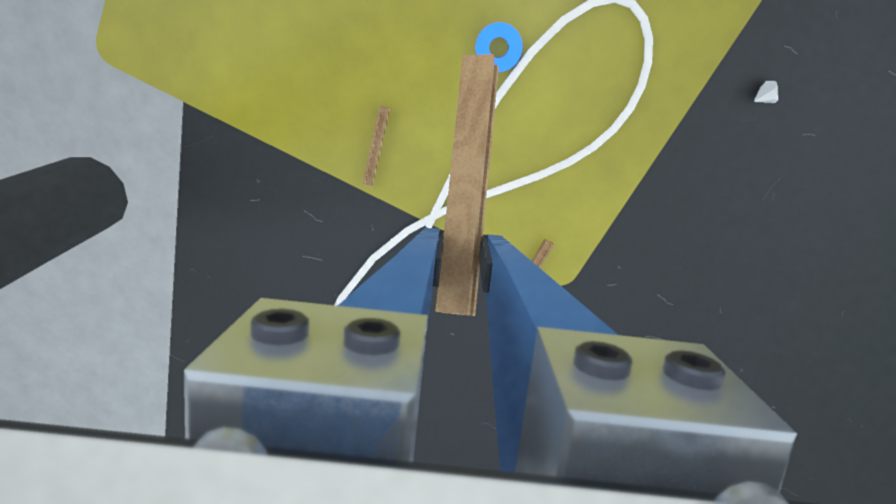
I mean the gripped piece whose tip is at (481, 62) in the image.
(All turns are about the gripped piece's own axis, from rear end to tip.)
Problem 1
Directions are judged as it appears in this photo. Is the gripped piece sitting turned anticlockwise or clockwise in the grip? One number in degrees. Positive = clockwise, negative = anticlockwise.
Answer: -17.3
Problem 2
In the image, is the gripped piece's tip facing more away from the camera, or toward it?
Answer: Away
